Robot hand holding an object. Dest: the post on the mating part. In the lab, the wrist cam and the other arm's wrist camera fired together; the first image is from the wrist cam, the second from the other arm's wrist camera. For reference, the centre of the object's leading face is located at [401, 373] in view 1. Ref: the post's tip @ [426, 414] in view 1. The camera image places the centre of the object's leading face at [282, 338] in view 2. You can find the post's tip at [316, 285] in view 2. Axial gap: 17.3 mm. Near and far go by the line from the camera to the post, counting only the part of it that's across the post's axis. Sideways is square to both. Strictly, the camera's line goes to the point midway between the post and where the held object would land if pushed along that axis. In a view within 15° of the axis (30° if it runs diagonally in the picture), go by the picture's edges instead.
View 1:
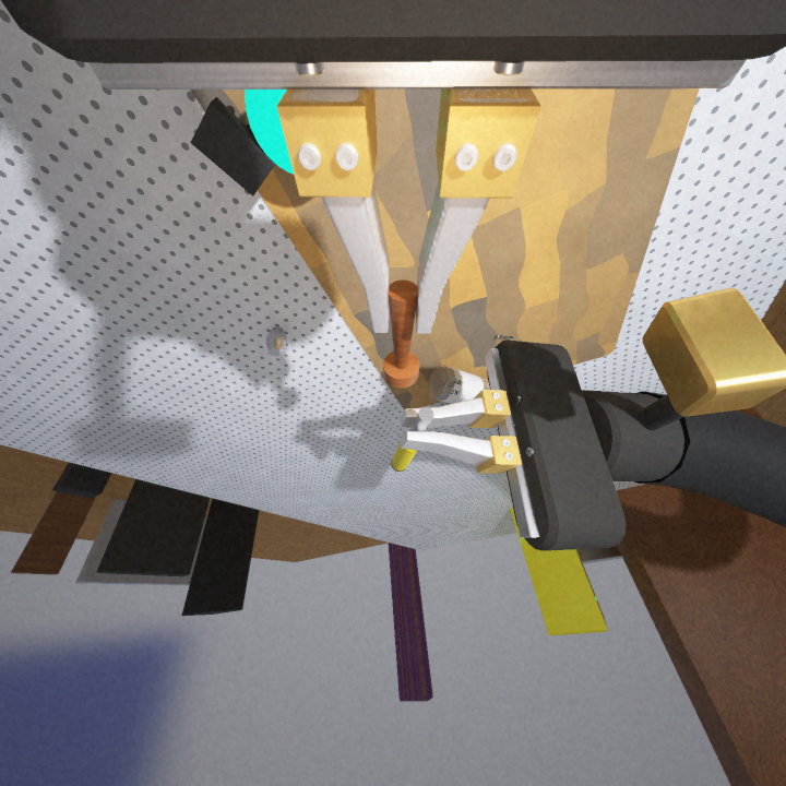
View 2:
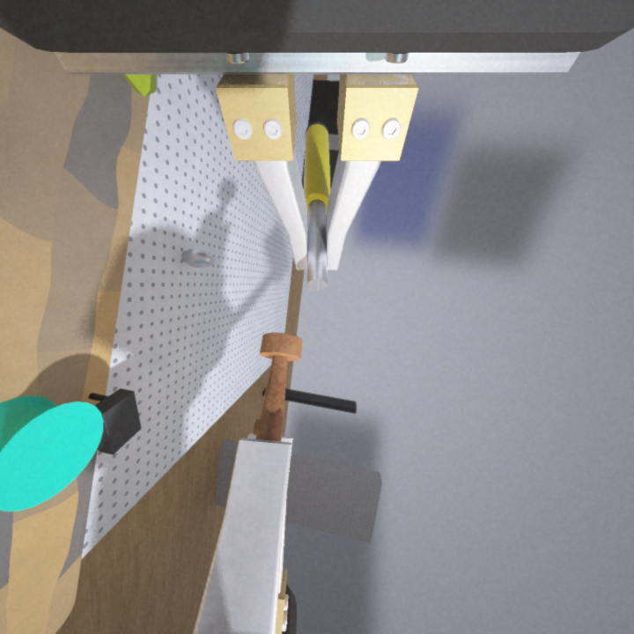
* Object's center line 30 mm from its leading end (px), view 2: [272, 410]
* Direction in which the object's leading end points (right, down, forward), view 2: [0.09, -0.93, 0.34]

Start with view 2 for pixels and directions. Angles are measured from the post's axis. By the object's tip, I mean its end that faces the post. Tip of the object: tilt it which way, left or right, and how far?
4° to the left

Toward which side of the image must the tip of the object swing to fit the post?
Left
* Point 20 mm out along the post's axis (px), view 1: [434, 398]
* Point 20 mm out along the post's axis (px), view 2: [316, 329]
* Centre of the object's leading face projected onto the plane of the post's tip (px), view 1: [396, 389]
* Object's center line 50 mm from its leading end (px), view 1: [403, 296]

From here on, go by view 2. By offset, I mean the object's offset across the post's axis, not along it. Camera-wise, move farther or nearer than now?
Nearer

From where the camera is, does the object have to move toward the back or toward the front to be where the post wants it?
front

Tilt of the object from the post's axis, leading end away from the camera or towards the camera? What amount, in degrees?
Towards, 7°

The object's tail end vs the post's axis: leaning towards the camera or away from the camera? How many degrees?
Away, 7°
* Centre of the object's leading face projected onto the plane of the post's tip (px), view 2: [285, 304]

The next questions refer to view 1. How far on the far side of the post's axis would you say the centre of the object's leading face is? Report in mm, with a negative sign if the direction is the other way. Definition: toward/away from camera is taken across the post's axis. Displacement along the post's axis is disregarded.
8

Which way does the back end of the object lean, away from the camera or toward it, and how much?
Away from the camera, 2 degrees.

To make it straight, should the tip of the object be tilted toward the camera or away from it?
The tip should be tilted 2° away from the camera.
